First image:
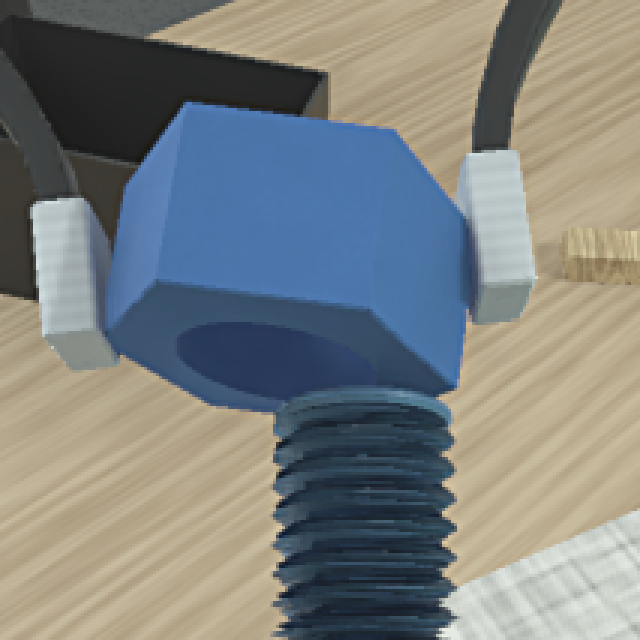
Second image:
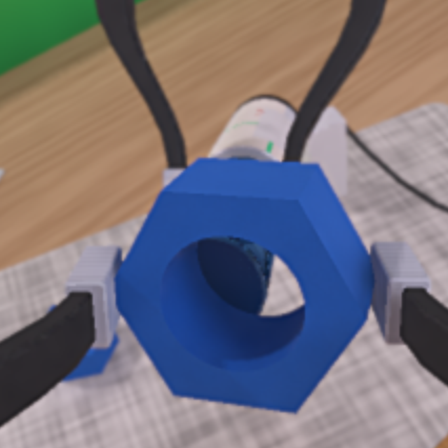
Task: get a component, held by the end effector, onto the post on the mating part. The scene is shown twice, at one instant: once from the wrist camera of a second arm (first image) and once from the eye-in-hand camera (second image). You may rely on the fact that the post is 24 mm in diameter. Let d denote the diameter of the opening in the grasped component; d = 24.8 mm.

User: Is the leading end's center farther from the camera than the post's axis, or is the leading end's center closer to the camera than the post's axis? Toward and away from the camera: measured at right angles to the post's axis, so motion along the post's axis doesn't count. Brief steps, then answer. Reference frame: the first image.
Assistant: The first image: leading end at (276, 365), post at (363, 412)
The second image: leading end at (259, 257), post at (208, 289)
Let g be the gap along the axis, d the offset away from the first image's camera, and s the offset to the right in the first image
s ≈ -10.9 mm
In the first image it looks 5.7 mm out along the axis: 0.95 g - 0.3 d - 0.01 s = 5.7
In the second image it looks -9.0 mm out along the axis: 0.45 g + 0.83 d + 0.34 s = -9.0
Solving: g = 3.3 mm, d = -8.2 mm
So: closer

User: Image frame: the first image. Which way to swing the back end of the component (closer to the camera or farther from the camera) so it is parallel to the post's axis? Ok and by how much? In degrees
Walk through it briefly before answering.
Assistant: Leading end at (276, 365)
20 mm back along its center line: (300, 213)
If it were straight, that would be at (277, 209)
The difference has a component of 1.5 px farther from the camera
At about 4.01 px/mm, that's 1.5 / 4.01 = 0.4 mm
Its back end leans asin(0.4 / 20) = 1° that way, so its leading end points closer to the camera
So: closer, 1°

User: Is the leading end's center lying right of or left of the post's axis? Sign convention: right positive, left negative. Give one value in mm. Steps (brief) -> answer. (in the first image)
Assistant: Leading end at (276, 365), post at (363, 412)
Gap along the axis ≈ 3.3 mm
Pushed straight on, it lands at (276, 391)
Its miss has a component of 86.6 px left
Scale that way ≈ 7.96 px/mm
Offset = 86.6 / 7.96 = 10.9 mm
So: -10.9
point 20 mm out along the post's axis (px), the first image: (362, 265)
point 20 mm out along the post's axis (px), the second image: (190, 337)
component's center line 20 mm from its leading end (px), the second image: (231, 305)
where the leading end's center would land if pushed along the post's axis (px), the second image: (260, 250)
